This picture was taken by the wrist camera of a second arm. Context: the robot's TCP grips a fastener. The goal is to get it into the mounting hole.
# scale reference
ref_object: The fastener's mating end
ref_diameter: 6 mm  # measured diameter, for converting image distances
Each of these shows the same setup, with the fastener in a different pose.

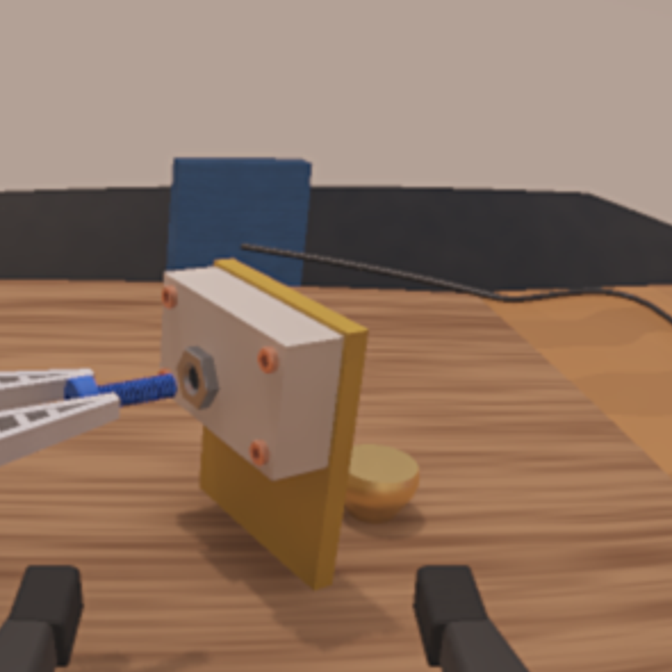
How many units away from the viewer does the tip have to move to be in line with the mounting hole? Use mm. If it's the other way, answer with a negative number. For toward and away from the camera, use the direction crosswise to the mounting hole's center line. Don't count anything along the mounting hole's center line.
30.0
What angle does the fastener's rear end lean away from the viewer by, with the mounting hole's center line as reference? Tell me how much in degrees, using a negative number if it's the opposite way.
0
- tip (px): (171, 385)
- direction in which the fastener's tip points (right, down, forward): [0.84, -0.15, 0.52]

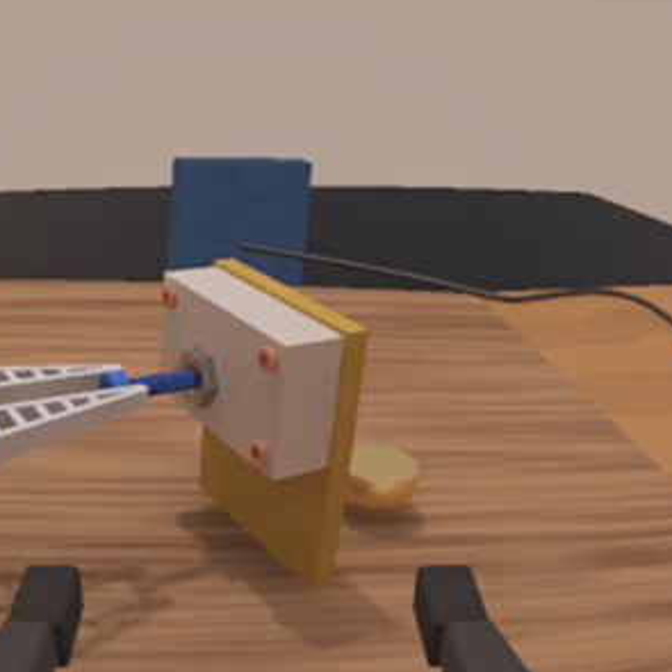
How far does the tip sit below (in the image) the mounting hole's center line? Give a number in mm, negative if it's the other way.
0.0
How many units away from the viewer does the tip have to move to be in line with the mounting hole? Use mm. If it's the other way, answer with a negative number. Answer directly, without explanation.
0.0
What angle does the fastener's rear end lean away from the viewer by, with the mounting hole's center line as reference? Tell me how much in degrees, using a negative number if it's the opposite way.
0
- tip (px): (190, 378)
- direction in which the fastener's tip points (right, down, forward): [0.84, -0.15, 0.52]

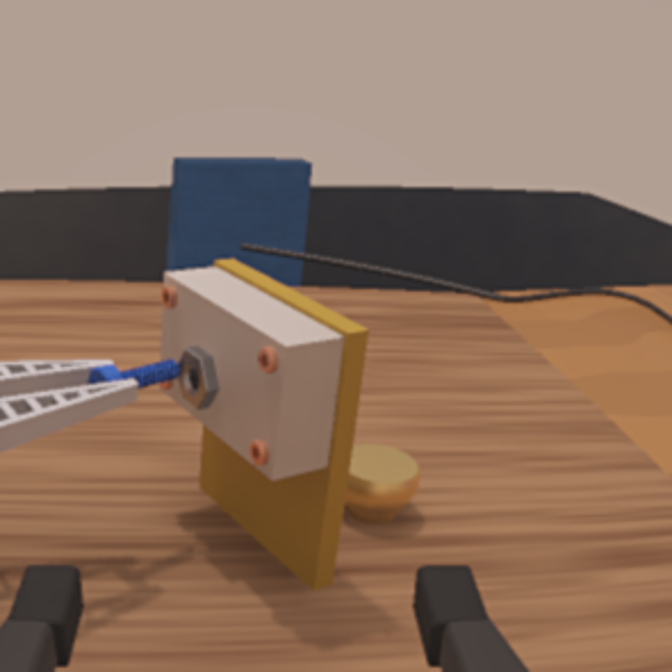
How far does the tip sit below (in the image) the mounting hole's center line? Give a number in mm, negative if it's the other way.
-3.5
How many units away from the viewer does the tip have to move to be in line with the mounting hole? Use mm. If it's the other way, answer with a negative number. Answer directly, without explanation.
-8.3
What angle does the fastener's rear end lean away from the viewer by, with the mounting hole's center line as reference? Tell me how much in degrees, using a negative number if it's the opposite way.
-9
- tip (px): (173, 369)
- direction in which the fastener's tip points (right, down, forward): [0.74, -0.21, 0.64]

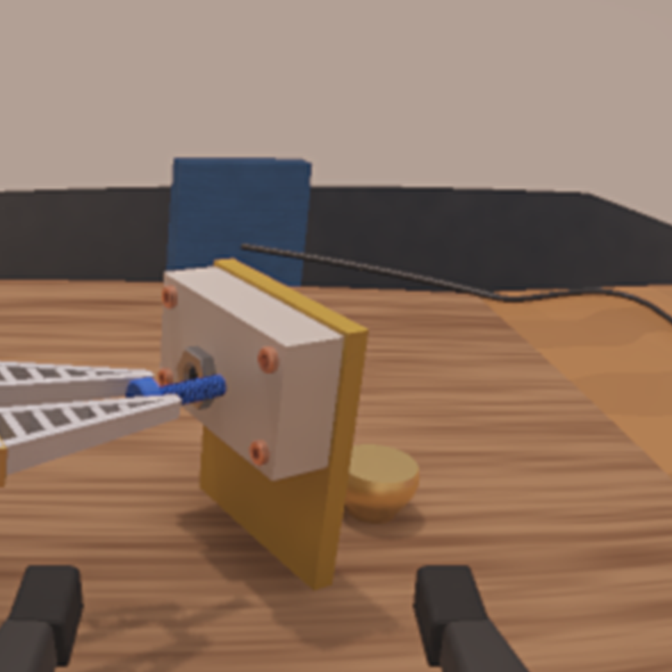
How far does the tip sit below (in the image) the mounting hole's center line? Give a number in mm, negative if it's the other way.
3.0
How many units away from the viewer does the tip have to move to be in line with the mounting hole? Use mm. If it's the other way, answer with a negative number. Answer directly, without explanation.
16.0
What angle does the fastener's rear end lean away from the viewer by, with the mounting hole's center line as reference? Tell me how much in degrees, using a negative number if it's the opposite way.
-3
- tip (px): (220, 385)
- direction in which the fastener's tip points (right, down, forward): [0.81, -0.18, 0.57]
